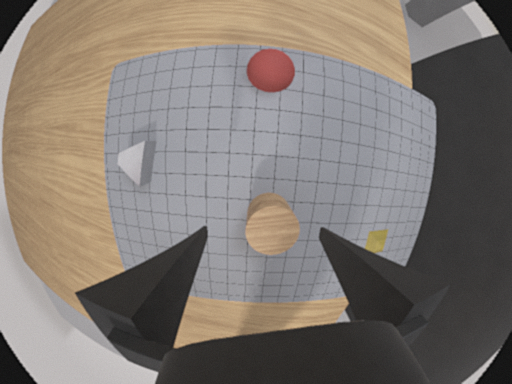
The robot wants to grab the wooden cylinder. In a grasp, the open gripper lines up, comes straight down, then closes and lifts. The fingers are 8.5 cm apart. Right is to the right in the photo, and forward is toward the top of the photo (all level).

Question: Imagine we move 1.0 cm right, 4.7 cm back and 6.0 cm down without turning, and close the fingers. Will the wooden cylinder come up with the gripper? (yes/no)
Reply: no

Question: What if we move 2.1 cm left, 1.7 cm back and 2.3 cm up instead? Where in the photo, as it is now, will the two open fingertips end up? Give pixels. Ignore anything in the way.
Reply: (174, 264) and (296, 269)

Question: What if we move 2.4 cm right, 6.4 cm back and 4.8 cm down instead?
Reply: (244, 263) and (317, 261)
